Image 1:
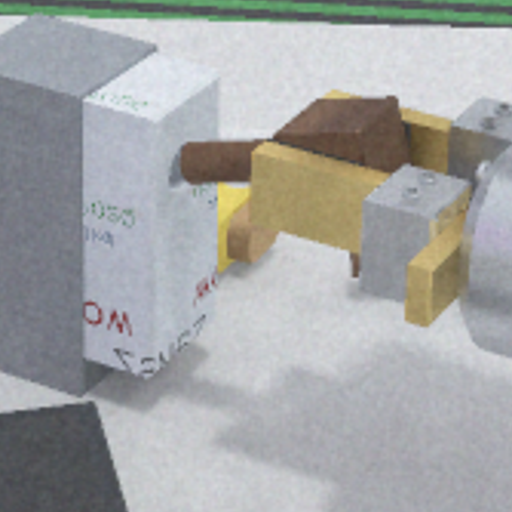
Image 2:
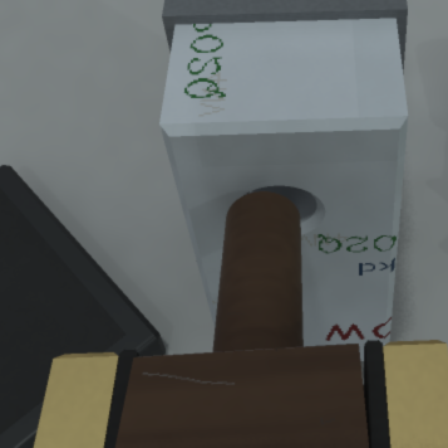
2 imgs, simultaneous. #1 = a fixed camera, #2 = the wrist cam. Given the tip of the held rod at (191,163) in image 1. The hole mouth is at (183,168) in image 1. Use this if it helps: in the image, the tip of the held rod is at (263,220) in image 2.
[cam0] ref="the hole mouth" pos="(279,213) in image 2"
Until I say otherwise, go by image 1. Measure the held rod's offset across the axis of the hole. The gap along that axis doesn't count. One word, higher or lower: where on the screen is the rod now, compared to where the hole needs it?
higher

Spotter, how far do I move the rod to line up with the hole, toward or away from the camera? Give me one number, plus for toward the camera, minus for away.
-3.3 mm

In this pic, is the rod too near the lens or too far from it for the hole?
Too near

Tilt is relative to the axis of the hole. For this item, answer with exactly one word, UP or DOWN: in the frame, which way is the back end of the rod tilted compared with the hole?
UP

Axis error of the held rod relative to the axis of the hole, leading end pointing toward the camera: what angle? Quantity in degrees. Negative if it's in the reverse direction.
-7
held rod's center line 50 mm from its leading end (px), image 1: (373,157)
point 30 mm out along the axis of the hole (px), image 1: (292,198)
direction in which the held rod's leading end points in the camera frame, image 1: [-0.90, 0.07, 0.43]
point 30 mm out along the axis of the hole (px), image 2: (274,428)
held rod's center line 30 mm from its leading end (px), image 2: (256,410)
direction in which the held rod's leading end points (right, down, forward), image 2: [-0.06, -0.52, 0.85]
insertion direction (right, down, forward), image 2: [-0.04, -0.73, 0.68]
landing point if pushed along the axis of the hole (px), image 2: (264,200)
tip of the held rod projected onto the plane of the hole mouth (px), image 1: (179,159)

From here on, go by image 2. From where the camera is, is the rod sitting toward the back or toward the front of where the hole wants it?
front

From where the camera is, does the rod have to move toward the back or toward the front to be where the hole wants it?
back
